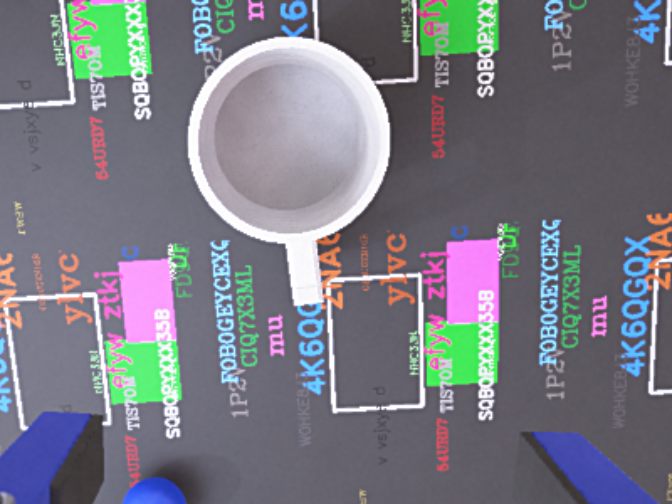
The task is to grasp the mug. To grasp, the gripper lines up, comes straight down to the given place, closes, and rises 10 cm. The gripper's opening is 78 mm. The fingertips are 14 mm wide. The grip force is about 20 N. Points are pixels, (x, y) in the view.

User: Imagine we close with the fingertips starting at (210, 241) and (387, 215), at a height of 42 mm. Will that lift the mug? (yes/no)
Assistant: yes
